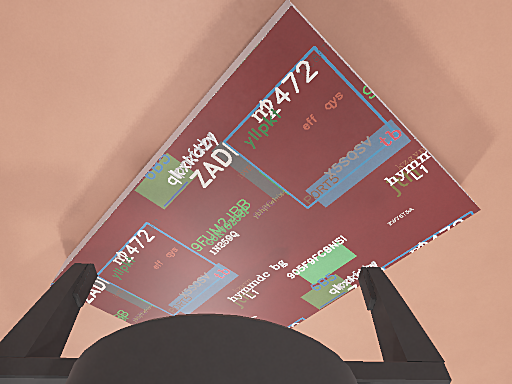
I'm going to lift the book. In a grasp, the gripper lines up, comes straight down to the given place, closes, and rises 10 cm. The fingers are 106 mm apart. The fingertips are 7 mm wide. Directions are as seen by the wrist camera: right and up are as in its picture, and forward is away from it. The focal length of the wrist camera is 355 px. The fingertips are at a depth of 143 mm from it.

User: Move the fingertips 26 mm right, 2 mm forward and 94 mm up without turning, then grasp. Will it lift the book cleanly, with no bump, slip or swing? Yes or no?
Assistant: No

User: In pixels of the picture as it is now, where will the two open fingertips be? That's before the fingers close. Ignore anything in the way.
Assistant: (162, 37) and (421, 42)

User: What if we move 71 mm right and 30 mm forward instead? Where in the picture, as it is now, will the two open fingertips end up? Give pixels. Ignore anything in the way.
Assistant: (269, 255) and (485, 258)

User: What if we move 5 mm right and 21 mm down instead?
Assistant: (108, 320) and (371, 323)

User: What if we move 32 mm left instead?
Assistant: (17, 269) and (280, 272)
